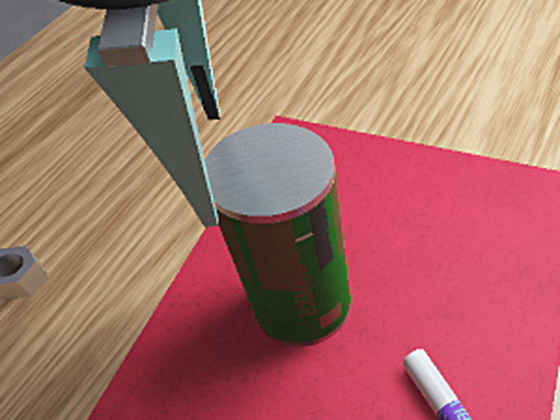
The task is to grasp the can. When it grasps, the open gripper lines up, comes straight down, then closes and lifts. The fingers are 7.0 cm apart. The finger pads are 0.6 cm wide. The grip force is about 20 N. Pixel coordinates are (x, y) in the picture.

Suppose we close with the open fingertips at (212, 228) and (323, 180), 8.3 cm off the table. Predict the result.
It's held firmly, and lifts cleanly.
